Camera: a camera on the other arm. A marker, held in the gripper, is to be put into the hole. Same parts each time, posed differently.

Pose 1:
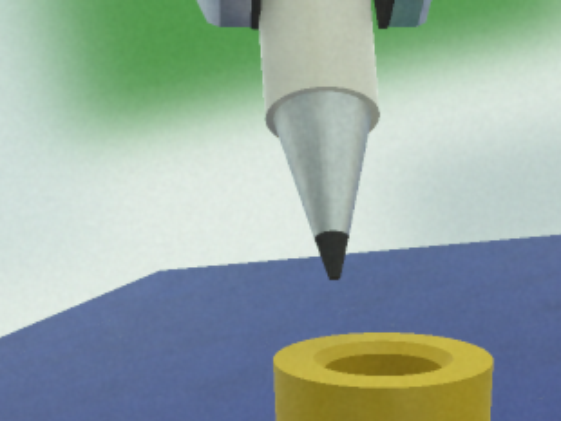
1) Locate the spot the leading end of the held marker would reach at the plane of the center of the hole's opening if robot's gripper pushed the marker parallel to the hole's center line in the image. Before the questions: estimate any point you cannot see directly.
[336, 361]
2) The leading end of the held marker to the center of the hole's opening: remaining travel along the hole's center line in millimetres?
11.5 mm

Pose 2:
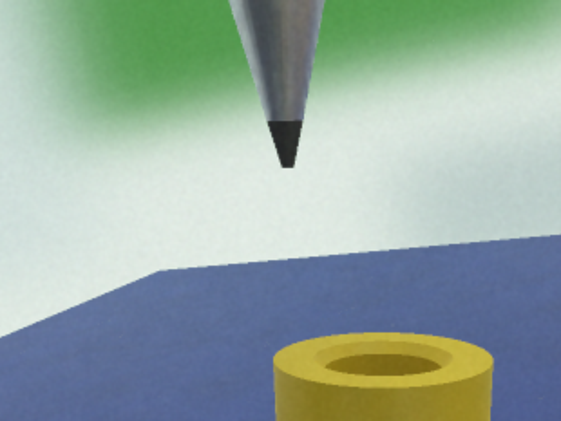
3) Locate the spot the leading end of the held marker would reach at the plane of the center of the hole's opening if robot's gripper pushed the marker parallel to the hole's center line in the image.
[294, 359]
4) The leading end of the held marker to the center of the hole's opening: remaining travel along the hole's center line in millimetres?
25.4 mm

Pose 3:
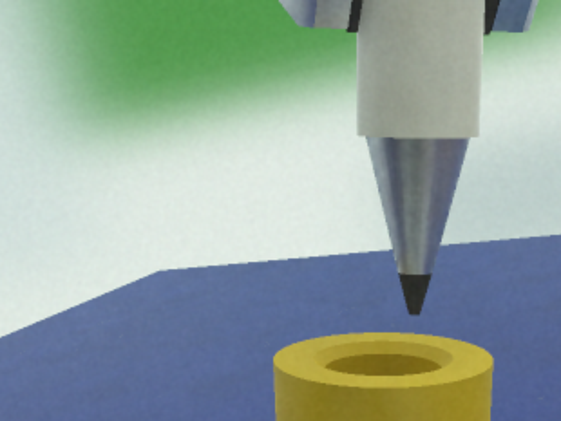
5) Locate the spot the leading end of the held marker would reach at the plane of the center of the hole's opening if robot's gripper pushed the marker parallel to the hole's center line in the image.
[413, 361]
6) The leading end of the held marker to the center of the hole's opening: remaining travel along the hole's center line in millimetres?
6.6 mm

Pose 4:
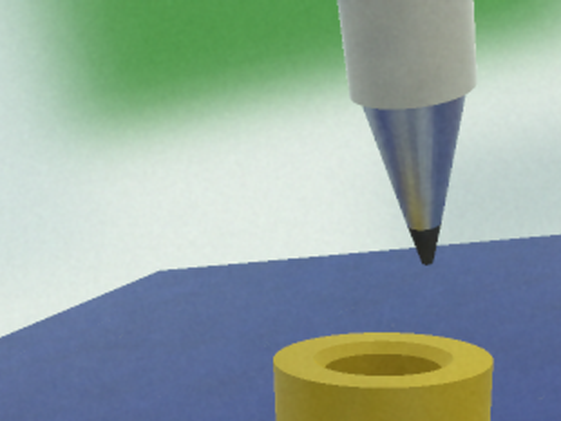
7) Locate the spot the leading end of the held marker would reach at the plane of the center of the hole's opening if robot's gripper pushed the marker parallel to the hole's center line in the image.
[425, 356]
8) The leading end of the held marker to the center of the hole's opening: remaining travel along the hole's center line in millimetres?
13.1 mm

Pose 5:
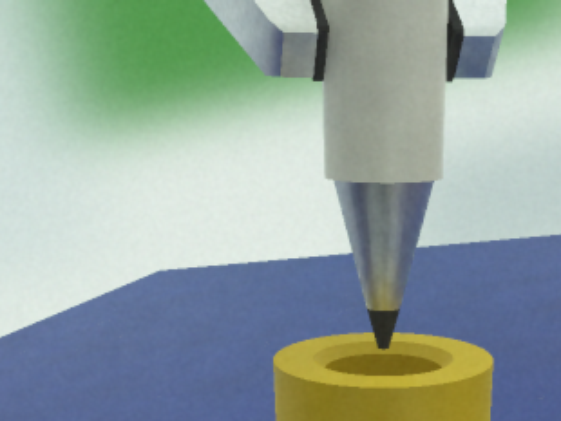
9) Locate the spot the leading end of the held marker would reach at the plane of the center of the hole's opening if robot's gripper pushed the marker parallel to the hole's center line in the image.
[383, 357]
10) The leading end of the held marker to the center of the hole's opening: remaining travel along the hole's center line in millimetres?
1.4 mm

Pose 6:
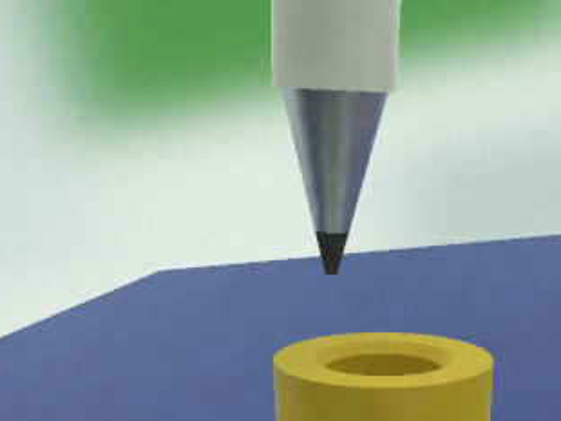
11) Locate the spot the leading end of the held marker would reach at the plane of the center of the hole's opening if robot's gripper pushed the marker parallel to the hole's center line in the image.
[332, 359]
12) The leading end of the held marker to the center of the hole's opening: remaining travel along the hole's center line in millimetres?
11.9 mm

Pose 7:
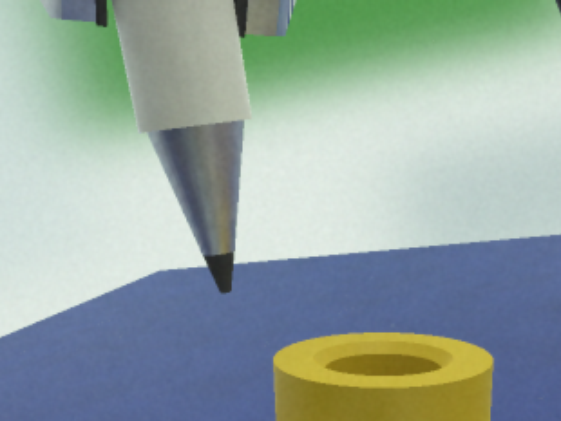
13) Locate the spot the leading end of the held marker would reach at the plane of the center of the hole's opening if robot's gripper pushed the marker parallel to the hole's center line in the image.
[228, 341]
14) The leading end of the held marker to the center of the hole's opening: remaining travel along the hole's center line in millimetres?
7.4 mm

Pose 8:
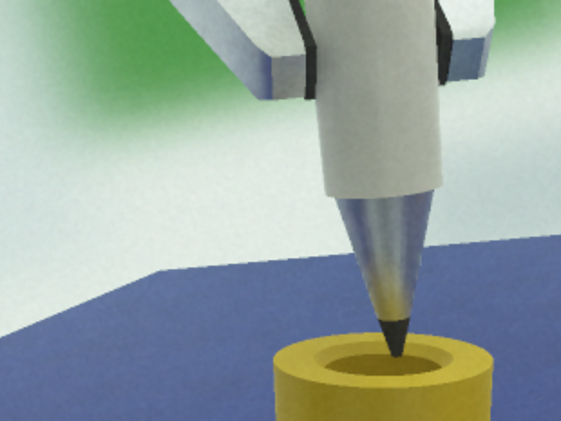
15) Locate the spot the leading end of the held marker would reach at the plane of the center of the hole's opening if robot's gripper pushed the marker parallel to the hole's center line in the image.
[397, 357]
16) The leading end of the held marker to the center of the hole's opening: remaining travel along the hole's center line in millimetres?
0.2 mm
